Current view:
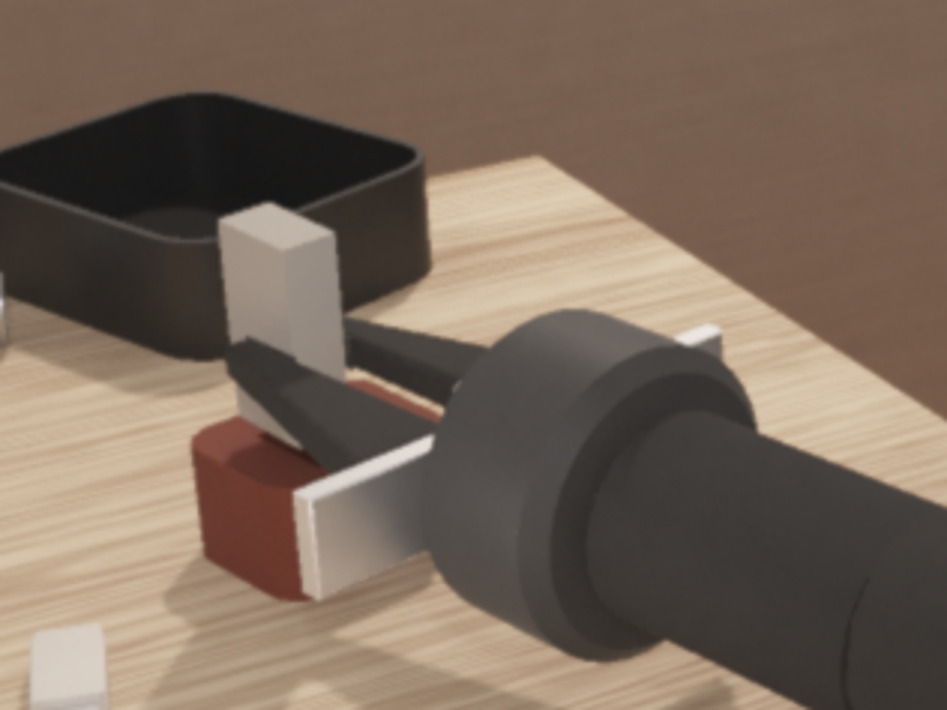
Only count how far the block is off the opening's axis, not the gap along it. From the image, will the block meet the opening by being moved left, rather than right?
No
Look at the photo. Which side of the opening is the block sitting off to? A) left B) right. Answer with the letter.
A
